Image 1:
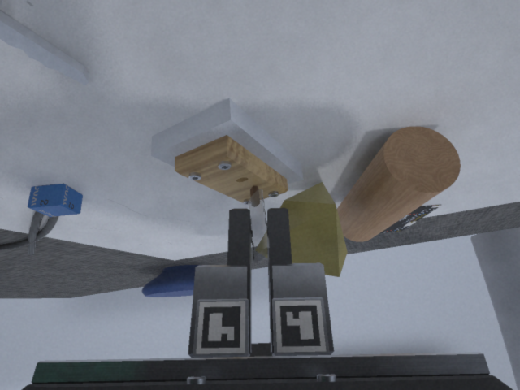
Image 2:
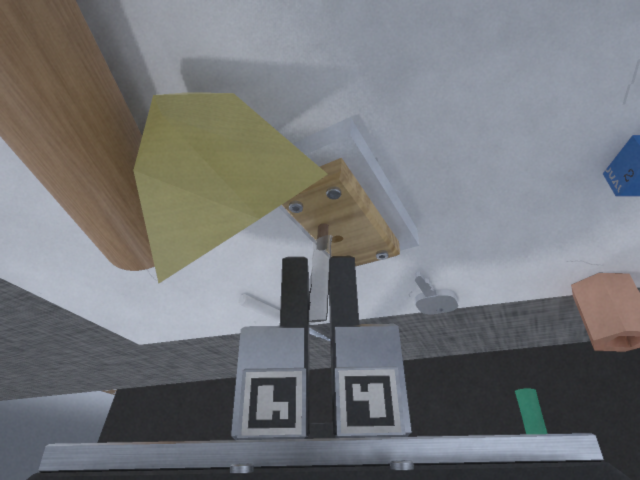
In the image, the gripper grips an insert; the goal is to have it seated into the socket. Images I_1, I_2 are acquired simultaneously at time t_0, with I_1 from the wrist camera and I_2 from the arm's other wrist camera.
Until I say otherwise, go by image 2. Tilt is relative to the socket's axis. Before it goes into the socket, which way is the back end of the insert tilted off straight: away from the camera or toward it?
The back end is tilted 18° away from the camera.
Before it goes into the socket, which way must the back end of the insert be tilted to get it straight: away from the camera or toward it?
The back end must be tilted 18° toward the camera.
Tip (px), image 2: [323, 225]
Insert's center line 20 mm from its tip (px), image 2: [319, 281]
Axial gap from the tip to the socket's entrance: 0.8 mm
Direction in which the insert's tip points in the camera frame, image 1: [-0.10, -0.77, 0.63]
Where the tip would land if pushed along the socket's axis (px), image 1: [254, 187]
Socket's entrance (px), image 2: [336, 239]
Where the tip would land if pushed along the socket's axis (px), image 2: [323, 223]
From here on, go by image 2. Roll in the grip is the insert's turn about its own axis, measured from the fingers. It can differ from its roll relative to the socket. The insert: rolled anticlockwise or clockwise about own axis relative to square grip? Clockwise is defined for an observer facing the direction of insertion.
Clockwise
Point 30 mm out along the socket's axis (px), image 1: [247, 250]
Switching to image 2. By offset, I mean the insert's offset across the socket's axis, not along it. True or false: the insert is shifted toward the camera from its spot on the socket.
True
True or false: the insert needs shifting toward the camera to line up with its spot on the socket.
False
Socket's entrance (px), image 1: [242, 179]
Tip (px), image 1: [254, 188]
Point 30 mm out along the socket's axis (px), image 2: [333, 313]
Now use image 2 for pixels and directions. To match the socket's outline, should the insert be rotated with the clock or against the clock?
with
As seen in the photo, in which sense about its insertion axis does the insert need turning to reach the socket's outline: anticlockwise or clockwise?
clockwise
